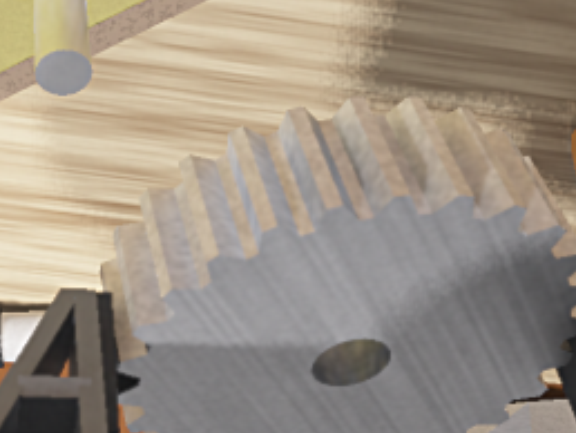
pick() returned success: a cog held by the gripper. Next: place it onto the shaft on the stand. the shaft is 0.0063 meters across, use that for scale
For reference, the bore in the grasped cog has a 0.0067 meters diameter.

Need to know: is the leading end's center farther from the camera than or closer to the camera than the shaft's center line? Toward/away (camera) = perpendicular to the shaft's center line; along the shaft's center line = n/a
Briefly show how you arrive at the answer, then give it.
Leading end at (315, 265), shaft at (63, 73)
Gap along the axis ≈ 28.2 mm
Pushed straight on, it lands at (266, 78)
Its miss has a component of 40.9 px farther from the camera
Scale that way ≈ 7.23 px/mm
Offset = 40.9 / 7.23 = 5.7 mm
So: farther

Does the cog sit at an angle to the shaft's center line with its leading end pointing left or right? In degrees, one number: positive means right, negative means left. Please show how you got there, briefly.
Leading end at (315, 265)
10 mm back along its center line: (347, 352)
If it were straight, that would be at (337, 350)
The difference has a component of 9.6 px right
At about 12.07 px/mm, that's 9.6 / 12.07 = 0.8 mm
Its rear end leans asin(0.8 / 10) = 5° that way, so its leading end points left
So: -5

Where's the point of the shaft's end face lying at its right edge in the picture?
(91, 67)

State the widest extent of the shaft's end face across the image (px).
57

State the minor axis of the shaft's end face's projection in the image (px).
46
